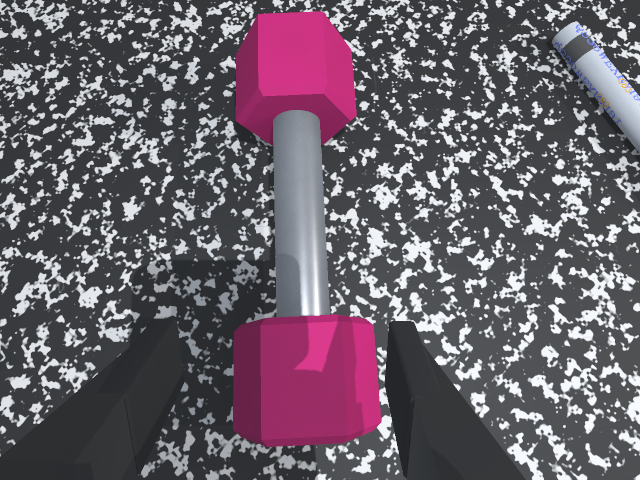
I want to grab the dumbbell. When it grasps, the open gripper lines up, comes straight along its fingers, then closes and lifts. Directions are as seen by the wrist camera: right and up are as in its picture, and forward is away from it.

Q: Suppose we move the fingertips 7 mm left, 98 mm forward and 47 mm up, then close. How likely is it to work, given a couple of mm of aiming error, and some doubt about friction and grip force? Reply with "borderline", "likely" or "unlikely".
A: likely

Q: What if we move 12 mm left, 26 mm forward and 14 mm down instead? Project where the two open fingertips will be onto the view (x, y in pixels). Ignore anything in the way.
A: [172, 372] and [337, 374]

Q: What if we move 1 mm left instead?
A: [178, 351] and [383, 354]

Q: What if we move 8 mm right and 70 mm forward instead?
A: [254, 308] and [379, 310]
